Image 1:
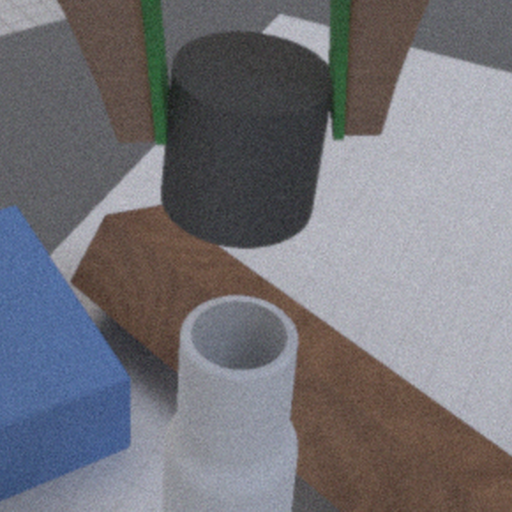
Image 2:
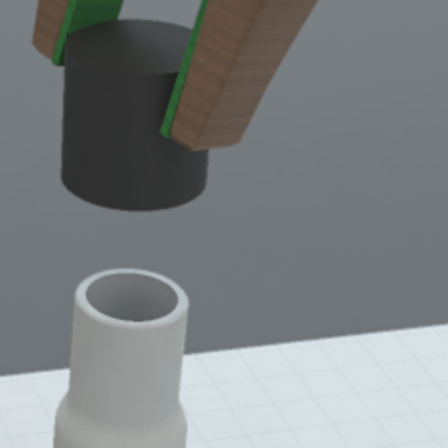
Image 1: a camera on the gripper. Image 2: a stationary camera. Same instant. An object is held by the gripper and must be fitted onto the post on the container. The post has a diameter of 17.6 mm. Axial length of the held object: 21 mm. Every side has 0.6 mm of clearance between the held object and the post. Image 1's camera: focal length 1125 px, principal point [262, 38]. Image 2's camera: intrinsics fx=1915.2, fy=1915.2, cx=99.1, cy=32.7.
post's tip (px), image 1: [239, 334]
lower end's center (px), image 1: [236, 200]
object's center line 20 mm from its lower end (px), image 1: [252, 80]
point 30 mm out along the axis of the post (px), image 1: [251, 169]
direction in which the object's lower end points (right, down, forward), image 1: [-0.12, 0.87, 0.48]
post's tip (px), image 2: [132, 296]
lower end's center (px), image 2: [133, 179]
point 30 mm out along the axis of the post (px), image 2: [147, 122]
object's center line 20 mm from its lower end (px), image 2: [139, 54]
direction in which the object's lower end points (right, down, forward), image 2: [-0.04, 0.93, 0.36]
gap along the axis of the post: 22 mm
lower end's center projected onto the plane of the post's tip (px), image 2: [122, 307]
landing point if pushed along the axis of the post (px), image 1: [228, 318]
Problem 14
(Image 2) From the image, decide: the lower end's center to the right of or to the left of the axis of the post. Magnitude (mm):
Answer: left, 1 mm
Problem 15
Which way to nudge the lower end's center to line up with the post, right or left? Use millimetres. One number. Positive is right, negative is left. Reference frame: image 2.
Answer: 1
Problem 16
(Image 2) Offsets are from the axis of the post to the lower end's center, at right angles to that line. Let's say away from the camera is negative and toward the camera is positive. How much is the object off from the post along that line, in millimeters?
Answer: +4 mm
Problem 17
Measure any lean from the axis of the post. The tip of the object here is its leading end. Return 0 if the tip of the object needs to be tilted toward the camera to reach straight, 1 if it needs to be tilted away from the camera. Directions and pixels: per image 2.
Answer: 1
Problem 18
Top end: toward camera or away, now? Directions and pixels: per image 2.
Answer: away
